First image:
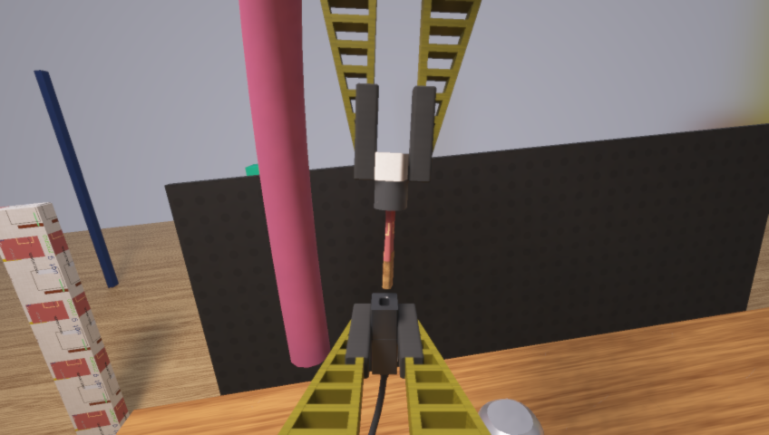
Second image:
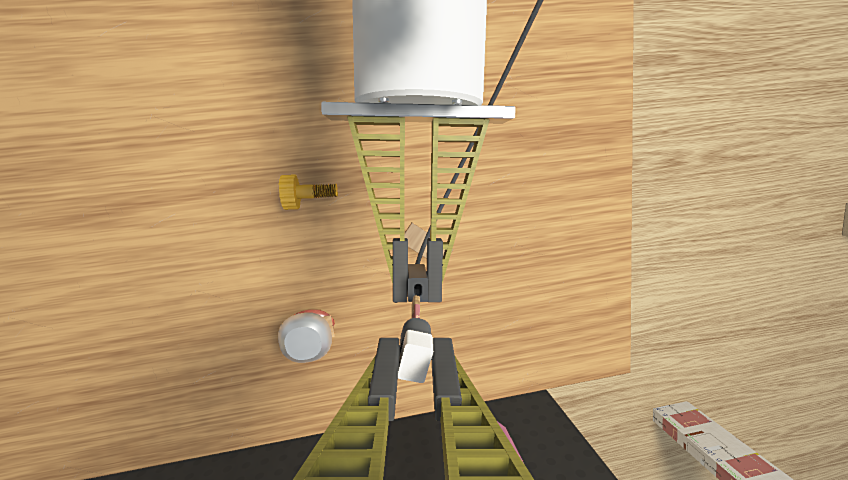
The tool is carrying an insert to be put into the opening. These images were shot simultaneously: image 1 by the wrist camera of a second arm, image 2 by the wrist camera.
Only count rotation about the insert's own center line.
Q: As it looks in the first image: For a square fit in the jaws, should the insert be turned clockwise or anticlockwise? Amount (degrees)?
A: anticlockwise, 13 degrees

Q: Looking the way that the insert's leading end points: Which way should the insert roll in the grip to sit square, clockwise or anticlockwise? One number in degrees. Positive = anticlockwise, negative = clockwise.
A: 13
